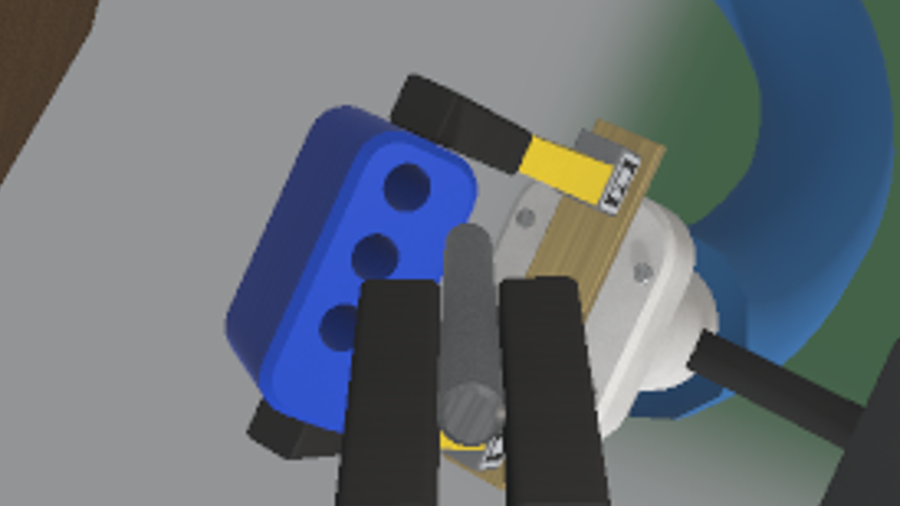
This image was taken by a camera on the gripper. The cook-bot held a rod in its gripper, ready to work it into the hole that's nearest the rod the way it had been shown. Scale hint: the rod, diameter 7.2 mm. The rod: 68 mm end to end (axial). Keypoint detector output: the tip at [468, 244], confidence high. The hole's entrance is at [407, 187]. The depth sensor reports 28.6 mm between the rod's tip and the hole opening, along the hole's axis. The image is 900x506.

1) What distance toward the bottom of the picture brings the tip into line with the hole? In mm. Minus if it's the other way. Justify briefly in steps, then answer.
Tip at [468, 244], hole at [407, 187]
Gap along the axis ≈ 28.6 mm
Pushed straight in, it lands at [409, 206]
Its miss has a component of 18.8 px toward the bottom of the picture
Scale that way ≈ 5.75 px/mm
Offset = 18.8 / 5.75 = 3.3 mm
Answer: -3.3
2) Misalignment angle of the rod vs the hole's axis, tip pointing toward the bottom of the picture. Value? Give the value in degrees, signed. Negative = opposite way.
-2
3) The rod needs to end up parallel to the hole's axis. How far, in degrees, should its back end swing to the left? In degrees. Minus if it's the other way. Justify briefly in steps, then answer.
Tip at [468, 244]
50 mm back along its center line: [470, 358]
If it were straight, that would be at [614, 339]
The difference has a component of 134.8 px to the left
At about 7.83 px/mm, that's 134.8 / 7.83 = 17.2 mm
Its back end leans asin(17.2 / 50) = 20° that way, so its tip points to the right
Answer: -20
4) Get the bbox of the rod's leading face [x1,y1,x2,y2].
[449, 226, 486, 262]
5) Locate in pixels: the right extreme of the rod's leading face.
[486, 244]
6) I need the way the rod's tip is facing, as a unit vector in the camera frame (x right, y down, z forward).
[0.01, -0.24, 0.97]
